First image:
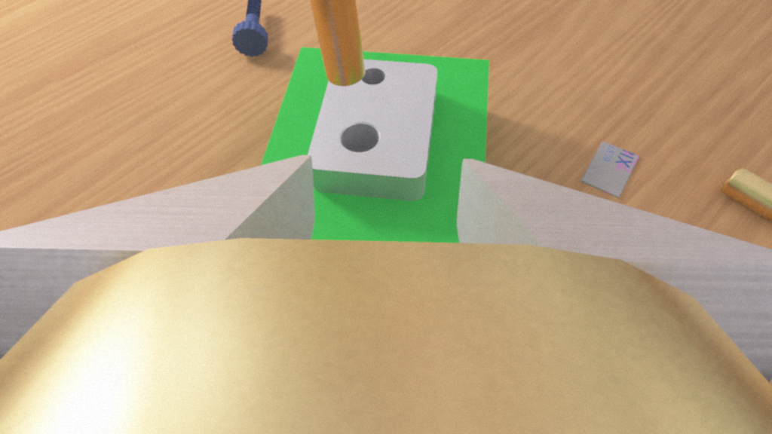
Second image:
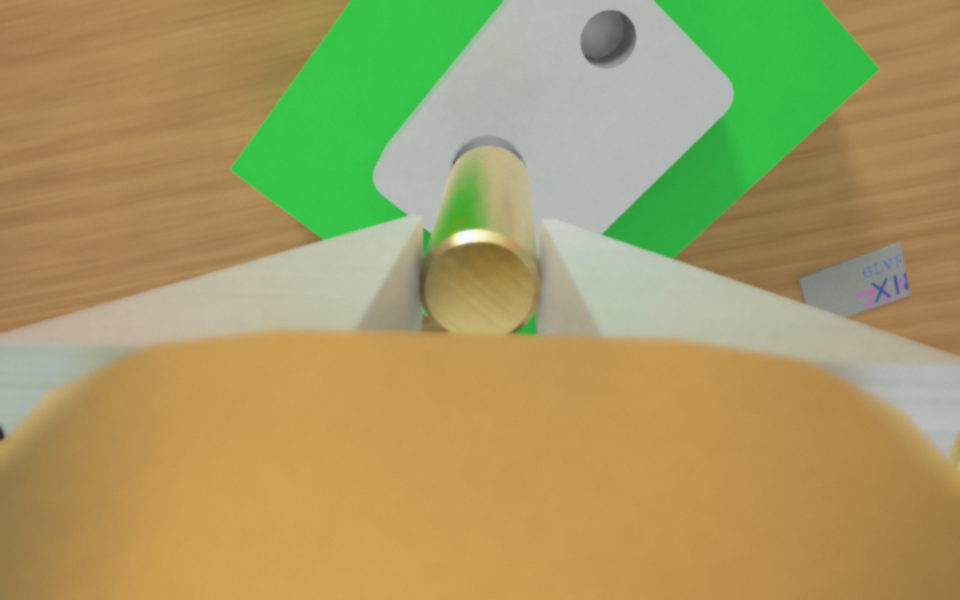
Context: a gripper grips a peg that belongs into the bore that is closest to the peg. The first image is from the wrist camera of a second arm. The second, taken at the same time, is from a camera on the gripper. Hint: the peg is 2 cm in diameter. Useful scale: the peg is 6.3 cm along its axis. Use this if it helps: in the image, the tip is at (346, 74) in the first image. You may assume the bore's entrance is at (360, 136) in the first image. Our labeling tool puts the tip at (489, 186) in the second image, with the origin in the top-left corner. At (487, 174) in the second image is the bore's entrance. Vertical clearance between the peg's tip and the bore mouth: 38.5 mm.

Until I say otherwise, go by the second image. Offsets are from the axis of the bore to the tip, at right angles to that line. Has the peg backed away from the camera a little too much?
No
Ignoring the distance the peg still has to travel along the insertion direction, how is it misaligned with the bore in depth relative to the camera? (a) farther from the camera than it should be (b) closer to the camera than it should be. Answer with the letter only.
b
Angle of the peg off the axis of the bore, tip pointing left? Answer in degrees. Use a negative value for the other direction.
-2
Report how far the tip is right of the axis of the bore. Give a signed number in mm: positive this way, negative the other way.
0.4
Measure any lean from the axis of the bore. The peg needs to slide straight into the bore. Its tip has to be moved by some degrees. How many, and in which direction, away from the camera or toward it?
3 degrees, toward the camera.
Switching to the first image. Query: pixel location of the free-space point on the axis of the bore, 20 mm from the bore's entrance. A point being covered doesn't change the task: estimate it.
(357, 111)
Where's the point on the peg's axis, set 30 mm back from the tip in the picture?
(337, 23)
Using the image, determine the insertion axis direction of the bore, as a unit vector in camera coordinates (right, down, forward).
[0.03, 0.54, 0.84]
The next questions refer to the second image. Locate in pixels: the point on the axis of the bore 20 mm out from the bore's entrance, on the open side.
(487, 196)
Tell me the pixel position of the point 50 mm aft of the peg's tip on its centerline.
(481, 262)
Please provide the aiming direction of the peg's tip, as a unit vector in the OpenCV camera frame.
[0.04, -0.42, 0.91]
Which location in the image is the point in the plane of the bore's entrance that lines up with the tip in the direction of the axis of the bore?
(488, 144)
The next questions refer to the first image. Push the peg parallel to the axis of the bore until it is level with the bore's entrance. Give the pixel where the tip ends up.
(352, 126)
